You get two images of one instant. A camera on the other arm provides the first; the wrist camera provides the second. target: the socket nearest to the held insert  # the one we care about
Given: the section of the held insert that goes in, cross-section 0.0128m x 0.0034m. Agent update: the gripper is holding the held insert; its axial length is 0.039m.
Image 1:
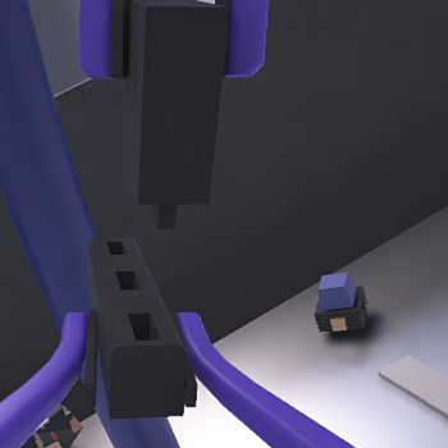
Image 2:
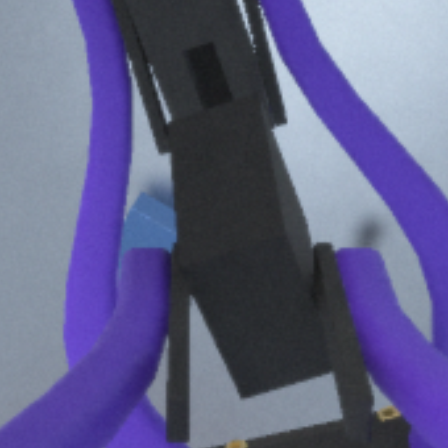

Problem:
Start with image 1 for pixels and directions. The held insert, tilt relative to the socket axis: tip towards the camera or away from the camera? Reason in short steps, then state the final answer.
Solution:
If it were straight, the held insert would be seen about 76° from end-on
It's seen about 70° from end-on
Its rear end leans 76 - 70 = 6° towards the camera, so its tip points away from the camera
Final answer: Away
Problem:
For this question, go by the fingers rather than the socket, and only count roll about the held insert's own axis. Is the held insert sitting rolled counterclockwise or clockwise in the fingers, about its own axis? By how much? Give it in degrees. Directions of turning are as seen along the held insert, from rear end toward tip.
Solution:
20° counterclockwise
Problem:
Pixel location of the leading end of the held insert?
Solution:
[160, 217]
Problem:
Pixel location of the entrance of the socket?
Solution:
[143, 326]
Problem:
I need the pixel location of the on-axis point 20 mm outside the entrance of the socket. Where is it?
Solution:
[146, 236]
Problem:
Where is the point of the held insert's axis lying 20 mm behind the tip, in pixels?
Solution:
[166, 115]
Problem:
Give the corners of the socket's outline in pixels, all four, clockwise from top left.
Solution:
[127, 313], [150, 312], [161, 339], [135, 340]
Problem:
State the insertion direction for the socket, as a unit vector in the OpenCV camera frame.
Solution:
[0.00, 0.93, 0.37]
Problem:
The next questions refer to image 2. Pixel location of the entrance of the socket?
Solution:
[211, 86]
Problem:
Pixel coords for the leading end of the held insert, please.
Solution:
[235, 146]
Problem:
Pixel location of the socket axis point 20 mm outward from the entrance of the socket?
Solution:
[215, 141]
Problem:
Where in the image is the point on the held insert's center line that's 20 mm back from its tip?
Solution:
[248, 228]
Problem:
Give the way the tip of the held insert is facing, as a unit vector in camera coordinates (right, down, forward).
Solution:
[-0.07, -0.61, 0.79]
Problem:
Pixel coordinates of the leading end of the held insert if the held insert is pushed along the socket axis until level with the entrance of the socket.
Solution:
[228, 81]
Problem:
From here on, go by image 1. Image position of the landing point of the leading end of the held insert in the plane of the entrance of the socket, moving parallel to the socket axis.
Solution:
[156, 325]
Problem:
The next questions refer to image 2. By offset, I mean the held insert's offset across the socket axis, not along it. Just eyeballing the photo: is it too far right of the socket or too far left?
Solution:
It's too far right.
